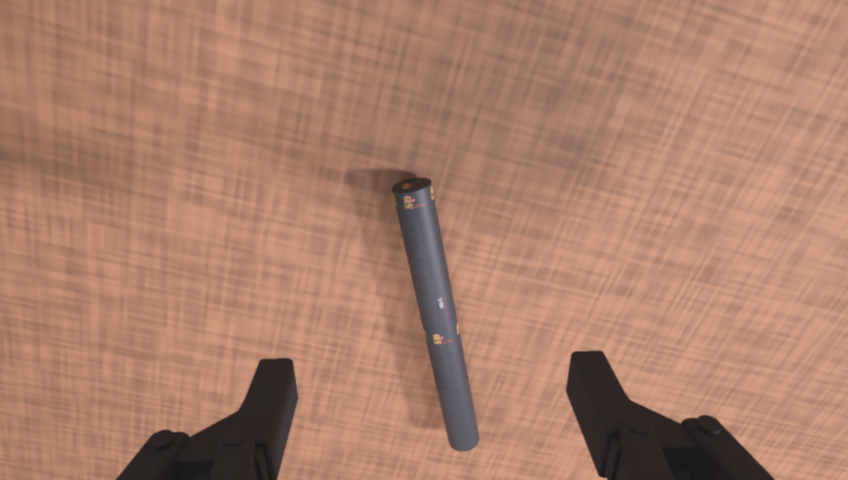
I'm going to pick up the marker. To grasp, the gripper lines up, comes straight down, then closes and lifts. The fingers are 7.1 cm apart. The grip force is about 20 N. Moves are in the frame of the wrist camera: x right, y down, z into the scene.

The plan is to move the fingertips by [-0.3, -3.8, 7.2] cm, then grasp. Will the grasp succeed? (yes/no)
no

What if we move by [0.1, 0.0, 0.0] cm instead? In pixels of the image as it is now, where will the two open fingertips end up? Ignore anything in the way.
[301, 378] and [573, 372]

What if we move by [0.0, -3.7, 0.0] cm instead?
[296, 237] and [567, 232]
